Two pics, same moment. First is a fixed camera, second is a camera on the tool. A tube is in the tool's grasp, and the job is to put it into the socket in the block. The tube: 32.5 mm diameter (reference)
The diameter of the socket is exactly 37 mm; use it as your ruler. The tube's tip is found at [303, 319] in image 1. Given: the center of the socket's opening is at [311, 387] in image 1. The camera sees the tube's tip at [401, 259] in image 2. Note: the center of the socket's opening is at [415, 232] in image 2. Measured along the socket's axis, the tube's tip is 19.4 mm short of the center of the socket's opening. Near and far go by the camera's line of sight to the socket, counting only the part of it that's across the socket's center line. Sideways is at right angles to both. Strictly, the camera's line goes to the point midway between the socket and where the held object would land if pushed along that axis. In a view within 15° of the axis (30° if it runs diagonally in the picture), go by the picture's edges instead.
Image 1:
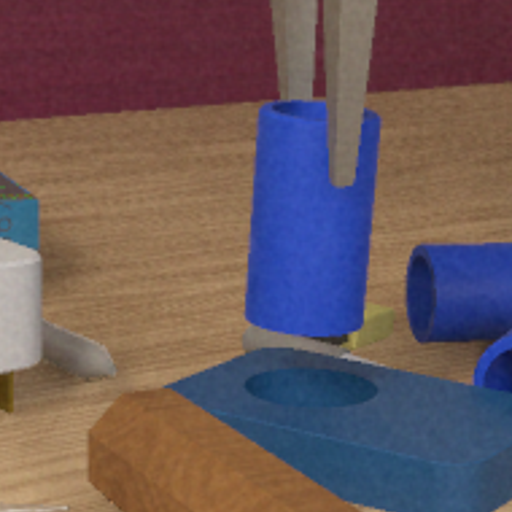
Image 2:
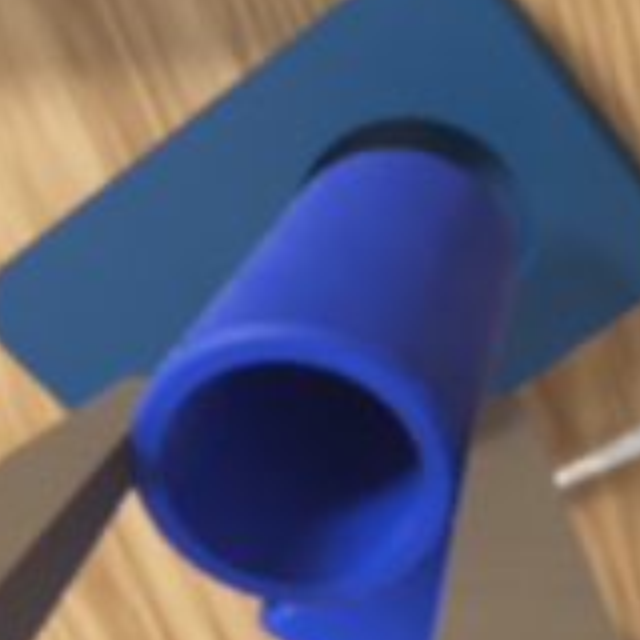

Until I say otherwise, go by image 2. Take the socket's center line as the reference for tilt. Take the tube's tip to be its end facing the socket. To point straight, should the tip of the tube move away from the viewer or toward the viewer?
away
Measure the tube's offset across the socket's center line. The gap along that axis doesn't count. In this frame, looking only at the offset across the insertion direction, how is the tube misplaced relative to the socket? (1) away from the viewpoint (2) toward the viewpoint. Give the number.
2
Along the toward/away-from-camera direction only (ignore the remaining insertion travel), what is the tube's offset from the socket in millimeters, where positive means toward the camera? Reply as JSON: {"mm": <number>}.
{"mm": 2.8}
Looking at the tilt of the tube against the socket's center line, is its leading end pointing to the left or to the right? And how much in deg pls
right, 1 degree
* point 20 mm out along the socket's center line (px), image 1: [314, 317]
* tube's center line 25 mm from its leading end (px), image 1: [310, 229]
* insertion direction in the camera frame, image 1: [-0.03, 0.96, 0.28]
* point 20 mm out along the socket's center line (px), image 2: [393, 278]
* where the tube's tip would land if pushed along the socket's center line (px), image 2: [421, 216]
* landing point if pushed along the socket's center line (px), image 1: [301, 386]
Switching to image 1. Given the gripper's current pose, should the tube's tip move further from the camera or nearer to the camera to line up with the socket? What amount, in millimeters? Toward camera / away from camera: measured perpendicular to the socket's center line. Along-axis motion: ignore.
nearer, 0.1 mm
